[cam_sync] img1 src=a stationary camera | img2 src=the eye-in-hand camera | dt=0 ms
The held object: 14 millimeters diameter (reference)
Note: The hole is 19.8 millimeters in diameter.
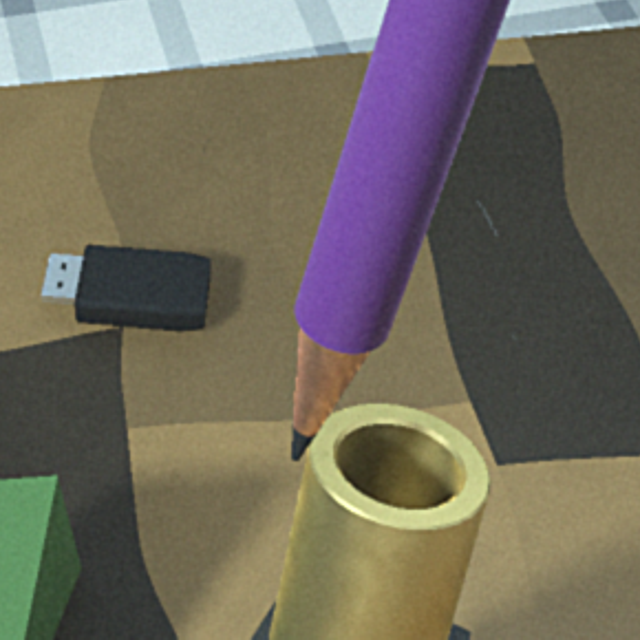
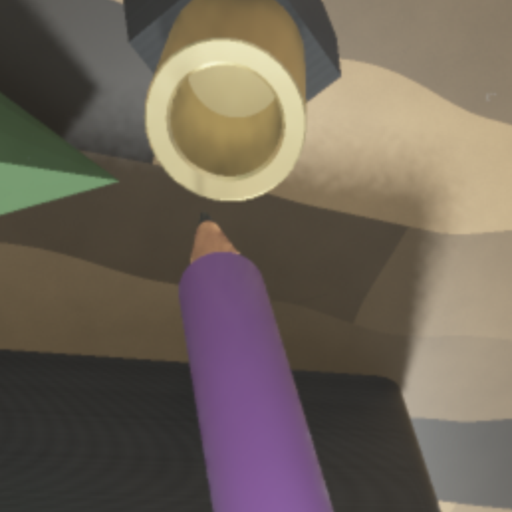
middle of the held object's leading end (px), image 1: (295, 458)
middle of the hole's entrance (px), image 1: (399, 462)
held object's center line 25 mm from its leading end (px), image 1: (332, 348)
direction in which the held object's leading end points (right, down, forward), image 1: [-0.15, 0.77, 0.62]
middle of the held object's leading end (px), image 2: (204, 215)
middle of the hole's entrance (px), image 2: (225, 123)
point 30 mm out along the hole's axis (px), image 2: (215, 183)
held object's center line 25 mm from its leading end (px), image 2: (217, 274)
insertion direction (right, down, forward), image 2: [-0.04, -0.59, 0.81]
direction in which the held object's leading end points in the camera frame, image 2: [-0.20, -0.59, 0.78]
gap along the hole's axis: 1.3 mm
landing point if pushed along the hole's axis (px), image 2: (204, 212)
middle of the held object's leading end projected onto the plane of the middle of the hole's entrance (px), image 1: (294, 464)
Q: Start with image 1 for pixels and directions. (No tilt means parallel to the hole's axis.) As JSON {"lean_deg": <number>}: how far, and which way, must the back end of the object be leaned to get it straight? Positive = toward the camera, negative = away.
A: {"lean_deg": -8}
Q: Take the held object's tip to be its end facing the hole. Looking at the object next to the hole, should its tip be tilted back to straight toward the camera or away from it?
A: Its tip should be tilted back toward the camera.
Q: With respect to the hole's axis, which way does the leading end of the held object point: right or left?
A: left
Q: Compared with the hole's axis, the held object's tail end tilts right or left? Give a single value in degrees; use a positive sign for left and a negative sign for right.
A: -5
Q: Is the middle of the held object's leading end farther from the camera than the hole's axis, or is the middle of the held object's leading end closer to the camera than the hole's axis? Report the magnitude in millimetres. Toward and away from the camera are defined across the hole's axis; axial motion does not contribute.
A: 6.8 mm closer
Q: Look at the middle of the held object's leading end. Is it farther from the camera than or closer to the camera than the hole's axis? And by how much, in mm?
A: 6.8 mm closer
